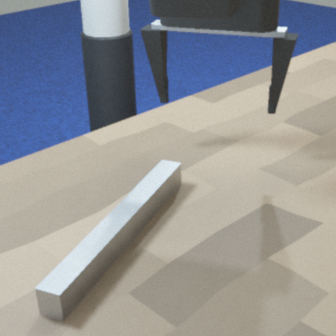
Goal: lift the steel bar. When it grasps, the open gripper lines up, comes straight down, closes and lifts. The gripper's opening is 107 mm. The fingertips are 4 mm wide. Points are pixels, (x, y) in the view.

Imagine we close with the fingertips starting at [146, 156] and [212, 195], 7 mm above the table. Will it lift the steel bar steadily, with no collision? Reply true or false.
false
